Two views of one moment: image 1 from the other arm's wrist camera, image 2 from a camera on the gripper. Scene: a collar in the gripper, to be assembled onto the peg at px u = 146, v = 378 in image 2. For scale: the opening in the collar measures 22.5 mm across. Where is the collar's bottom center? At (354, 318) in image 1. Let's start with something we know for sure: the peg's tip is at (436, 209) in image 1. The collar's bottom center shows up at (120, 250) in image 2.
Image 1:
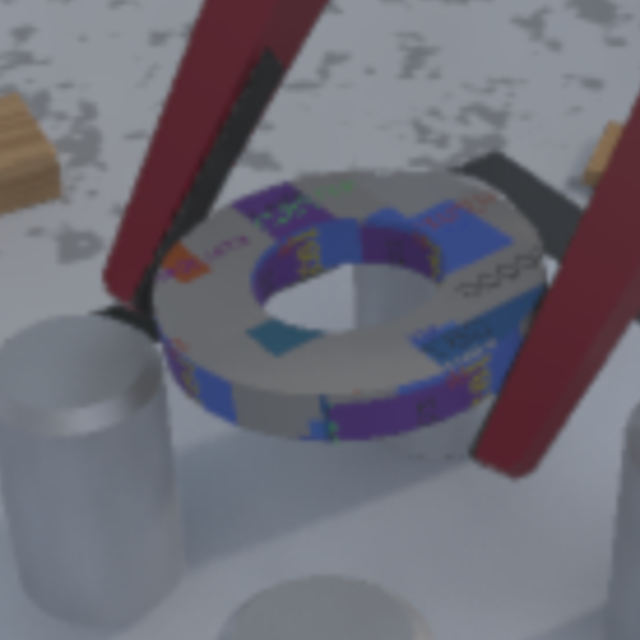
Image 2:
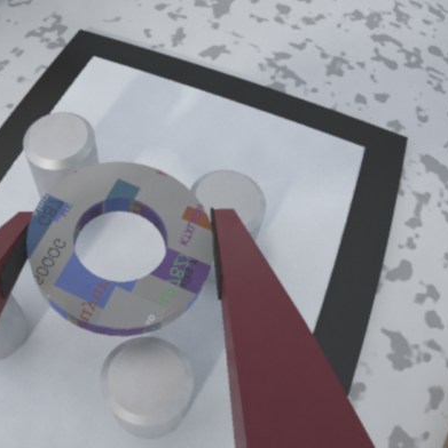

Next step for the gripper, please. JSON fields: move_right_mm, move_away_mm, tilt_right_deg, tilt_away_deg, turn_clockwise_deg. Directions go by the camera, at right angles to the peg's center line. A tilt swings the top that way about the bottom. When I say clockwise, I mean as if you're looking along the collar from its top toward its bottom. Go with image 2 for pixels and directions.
{"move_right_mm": 1.6, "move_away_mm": -31.6, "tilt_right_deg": -5, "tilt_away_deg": 0, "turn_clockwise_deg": 0}
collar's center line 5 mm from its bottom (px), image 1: (349, 283)
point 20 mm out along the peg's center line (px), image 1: (437, 76)
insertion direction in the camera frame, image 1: [0.00, 0.81, 0.58]
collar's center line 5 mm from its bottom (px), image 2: (120, 241)
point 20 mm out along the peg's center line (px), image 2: (143, 357)
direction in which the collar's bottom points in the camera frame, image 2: [-0.13, 0.57, 0.81]
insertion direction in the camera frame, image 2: [-0.04, 0.56, 0.82]
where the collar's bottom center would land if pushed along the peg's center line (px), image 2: (121, 259)
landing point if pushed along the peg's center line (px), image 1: (354, 353)
